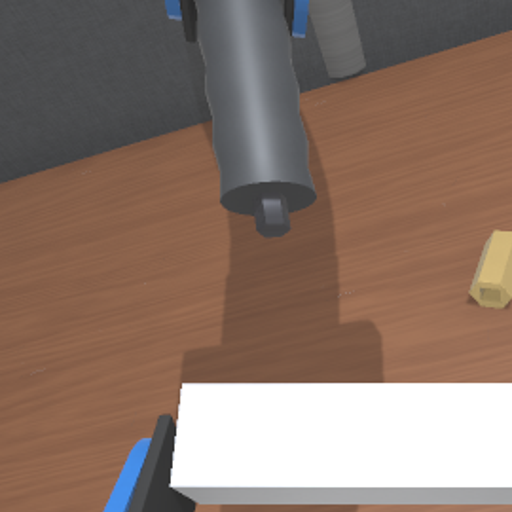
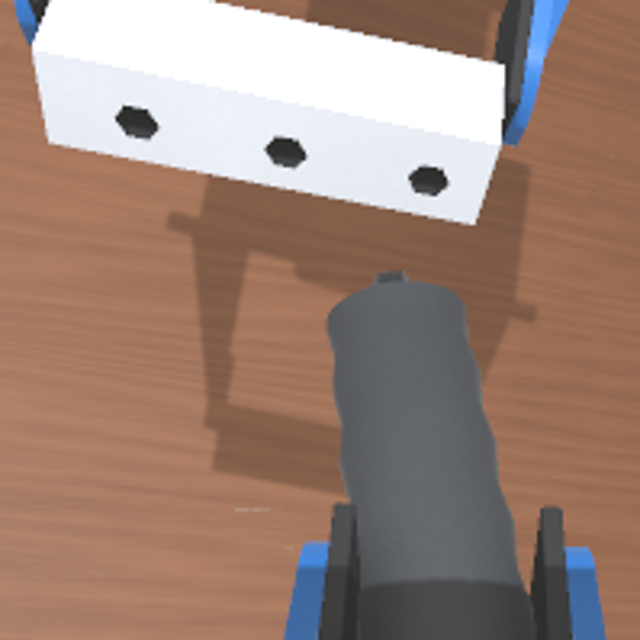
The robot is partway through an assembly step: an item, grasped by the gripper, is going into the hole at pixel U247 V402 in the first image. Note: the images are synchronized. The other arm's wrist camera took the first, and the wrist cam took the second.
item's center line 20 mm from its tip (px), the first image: (258, 124)
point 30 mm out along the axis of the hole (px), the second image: (412, 352)
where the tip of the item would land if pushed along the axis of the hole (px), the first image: (263, 383)
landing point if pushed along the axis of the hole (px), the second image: (409, 125)
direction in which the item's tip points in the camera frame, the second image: [-0.14, -0.79, 0.60]
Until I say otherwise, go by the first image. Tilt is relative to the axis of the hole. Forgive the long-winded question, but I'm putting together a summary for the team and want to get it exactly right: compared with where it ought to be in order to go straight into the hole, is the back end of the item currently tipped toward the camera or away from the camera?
Toward
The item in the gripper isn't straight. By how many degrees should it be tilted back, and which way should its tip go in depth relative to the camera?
8°, tip toward the camera
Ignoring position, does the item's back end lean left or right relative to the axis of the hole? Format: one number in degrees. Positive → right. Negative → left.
-12
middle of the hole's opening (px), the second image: (428, 180)
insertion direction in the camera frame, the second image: [0.06, -0.87, 0.48]
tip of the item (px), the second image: (391, 287)
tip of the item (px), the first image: (274, 231)
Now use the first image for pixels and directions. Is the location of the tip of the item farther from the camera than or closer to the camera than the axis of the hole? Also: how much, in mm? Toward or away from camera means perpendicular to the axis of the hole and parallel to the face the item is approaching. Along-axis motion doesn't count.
10 mm closer
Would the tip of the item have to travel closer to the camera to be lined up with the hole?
no
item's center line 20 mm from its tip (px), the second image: (411, 410)
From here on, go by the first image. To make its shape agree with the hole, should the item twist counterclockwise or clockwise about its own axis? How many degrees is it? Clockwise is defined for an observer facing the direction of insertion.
13° clockwise
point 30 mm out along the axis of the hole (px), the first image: (259, 250)
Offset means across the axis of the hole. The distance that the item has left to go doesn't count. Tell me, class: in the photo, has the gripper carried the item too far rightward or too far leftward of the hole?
It has carried it too far rightward.
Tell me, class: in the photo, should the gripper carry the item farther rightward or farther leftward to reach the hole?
It should carry it farther leftward.
